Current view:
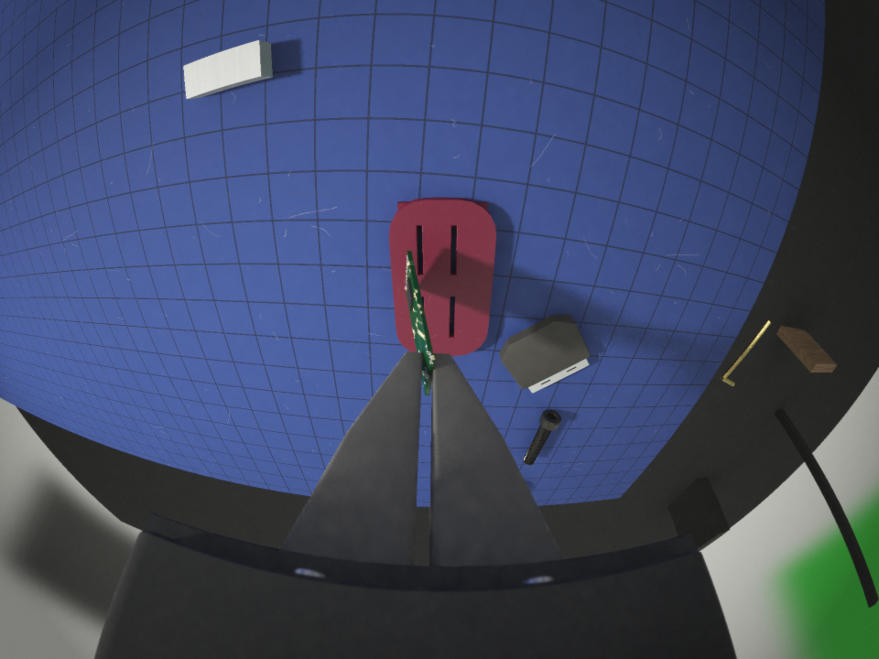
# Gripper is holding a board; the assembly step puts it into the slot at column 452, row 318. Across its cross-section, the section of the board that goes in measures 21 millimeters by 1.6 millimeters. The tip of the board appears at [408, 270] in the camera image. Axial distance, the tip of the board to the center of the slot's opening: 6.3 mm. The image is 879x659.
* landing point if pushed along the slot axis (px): [409, 263]
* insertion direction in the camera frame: [-0.01, -0.60, 0.80]
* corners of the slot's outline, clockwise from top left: [450, 297], [455, 297], [454, 337], [449, 337]
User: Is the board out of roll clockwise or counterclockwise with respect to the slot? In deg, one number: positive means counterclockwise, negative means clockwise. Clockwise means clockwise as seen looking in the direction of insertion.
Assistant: -4
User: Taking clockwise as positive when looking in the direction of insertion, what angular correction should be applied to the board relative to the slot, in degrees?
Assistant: -4°
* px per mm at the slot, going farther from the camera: 1.9
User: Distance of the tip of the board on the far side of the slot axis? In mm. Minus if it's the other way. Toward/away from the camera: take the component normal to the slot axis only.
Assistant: -25.9
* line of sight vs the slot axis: 34°
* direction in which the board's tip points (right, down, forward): [-0.19, -0.81, 0.55]
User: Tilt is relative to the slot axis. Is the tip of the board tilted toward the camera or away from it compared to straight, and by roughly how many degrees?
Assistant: Toward the camera, 19°
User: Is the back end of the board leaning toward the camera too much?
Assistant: No
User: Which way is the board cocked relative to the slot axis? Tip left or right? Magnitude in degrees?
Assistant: left, 11°
